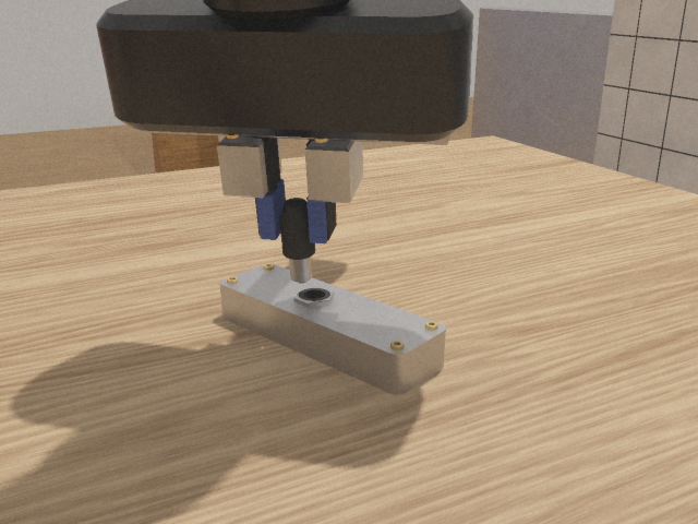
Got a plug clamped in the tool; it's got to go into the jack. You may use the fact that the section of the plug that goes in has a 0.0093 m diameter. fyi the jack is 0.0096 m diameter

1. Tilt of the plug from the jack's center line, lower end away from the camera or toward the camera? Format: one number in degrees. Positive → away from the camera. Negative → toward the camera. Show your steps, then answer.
Lower end at (301, 279)
30 mm back along its center line: (296, 217)
If it were straight, that would be at (300, 213)
The difference has a component of 3.2 px toward the camera
At about 0.73 px/mm, that's 3.2 / 0.73 = 4.4 mm
Its top leans asin(4.4 / 30) = 8° that way, so its lower end points away from the camera
Final answer: +8

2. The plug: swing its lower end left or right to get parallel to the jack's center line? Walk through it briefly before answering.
Lower end at (301, 279)
30 mm back along its center line: (296, 217)
If it were straight, that would be at (300, 213)
The difference has a component of 3.5 px left
At about 2.4 px/mm, that's 3.5 / 2.4 = 1.5 mm
Its top leans asin(1.5 / 30) = 3° that way, so its lower end points right
Final answer: left

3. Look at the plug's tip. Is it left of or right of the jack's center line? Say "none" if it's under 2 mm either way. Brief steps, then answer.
Lower end at (301, 279), jack at (314, 294)
Gap along the axis ≈ 6.5 mm
Pushed straight in, it lands at (301, 293)
Its miss has a component of 12.7 px left
Scale that way ≈ 2.29 px/mm
Offset = 12.7 / 2.29 = 5.5 mm
Final answer: left

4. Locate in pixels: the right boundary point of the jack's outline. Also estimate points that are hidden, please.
(325, 294)

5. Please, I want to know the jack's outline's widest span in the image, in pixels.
22 px

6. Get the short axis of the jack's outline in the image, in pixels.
9 px

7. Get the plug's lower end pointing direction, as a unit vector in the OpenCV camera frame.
[0.04, 0.87, 0.50]

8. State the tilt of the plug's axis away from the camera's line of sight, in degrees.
59°

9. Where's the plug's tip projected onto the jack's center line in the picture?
(314, 280)
